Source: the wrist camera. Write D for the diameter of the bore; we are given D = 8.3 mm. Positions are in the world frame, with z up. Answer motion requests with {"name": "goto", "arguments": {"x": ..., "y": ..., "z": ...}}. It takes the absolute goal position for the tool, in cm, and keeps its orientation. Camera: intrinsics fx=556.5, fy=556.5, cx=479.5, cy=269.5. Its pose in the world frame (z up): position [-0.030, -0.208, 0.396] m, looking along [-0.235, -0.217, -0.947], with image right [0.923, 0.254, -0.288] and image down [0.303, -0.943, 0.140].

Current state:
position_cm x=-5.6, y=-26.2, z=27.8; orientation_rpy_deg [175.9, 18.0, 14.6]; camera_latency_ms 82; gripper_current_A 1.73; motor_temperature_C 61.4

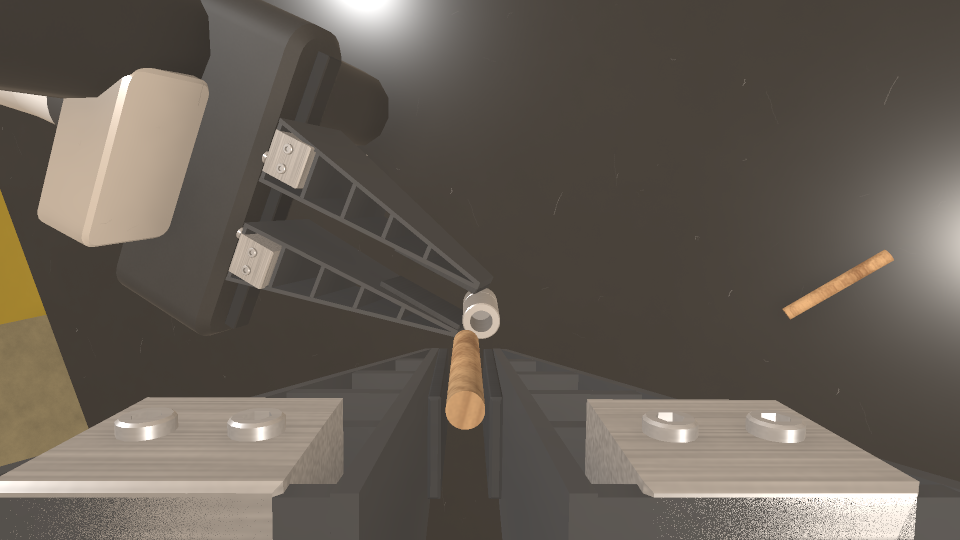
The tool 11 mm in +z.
{"name": "goto", "arguments": {"x": -5.6, "y": -26.2, "z": 28.9}}
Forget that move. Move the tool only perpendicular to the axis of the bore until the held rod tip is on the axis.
{"name": "goto", "arguments": {"x": -5.1, "y": -26.2, "z": 27.6}}
